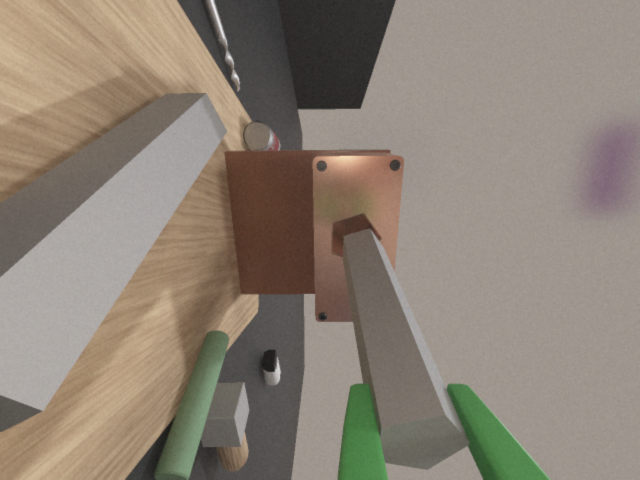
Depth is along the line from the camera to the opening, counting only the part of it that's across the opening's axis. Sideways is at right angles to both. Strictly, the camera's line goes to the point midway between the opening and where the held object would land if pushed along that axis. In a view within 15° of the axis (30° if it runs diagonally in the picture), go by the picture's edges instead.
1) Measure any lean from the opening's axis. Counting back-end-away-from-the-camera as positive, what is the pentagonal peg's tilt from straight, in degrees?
7 degrees
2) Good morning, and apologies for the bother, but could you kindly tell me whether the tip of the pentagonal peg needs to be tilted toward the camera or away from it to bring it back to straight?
Away
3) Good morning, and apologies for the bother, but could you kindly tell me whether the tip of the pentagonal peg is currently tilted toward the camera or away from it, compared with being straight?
Toward
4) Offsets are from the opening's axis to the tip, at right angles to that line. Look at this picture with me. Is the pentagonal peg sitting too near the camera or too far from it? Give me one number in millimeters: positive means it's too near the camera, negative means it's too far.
-6.0 mm
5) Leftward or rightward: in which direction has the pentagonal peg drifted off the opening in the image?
Rightward
